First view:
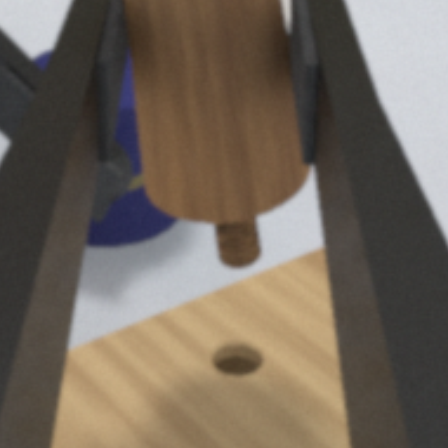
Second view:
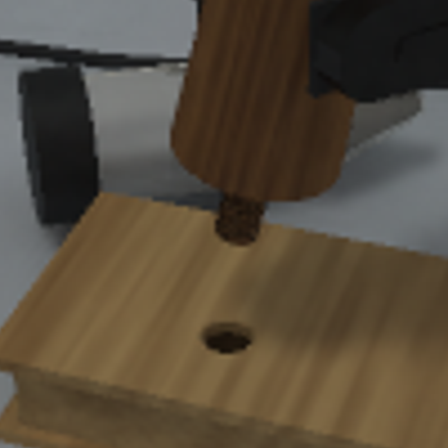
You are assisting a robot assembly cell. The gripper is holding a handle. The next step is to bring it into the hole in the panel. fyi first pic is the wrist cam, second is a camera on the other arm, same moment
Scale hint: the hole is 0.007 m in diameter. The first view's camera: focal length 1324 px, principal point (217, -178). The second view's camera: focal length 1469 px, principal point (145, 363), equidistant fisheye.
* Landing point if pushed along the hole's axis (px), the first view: (237, 364)
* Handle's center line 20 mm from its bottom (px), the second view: (266, 105)
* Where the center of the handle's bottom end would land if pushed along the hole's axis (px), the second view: (235, 331)
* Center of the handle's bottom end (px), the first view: (240, 255)
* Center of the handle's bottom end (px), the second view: (236, 232)
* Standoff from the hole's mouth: 16.5 mm
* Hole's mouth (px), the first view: (237, 358)
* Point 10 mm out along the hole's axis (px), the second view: (227, 276)
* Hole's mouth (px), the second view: (227, 335)
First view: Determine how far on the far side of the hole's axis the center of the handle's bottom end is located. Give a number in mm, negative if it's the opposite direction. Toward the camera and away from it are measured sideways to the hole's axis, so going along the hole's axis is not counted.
-1.4
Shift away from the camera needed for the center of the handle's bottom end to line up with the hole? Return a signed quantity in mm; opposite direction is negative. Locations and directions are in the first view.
1.4
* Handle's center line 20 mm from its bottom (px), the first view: (221, 126)
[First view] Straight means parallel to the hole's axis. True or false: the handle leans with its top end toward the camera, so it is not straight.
True
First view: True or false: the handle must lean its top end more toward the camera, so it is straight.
False
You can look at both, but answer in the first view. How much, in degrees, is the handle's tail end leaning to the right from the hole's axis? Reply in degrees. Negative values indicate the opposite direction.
-8.1
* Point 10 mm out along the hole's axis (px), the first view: (238, 292)
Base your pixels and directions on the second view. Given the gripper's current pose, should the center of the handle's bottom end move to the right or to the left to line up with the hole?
Left
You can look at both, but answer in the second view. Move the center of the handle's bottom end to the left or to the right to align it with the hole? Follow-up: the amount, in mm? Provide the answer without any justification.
Left, 1.1 mm
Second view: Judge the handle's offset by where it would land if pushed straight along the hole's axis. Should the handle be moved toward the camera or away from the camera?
toward the camera
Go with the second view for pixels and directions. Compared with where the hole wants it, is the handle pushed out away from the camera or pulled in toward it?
Pushed out
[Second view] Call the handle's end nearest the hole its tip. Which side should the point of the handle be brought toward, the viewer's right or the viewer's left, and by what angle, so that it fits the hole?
The viewer's right, 10.4°
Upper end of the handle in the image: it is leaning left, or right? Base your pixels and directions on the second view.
right
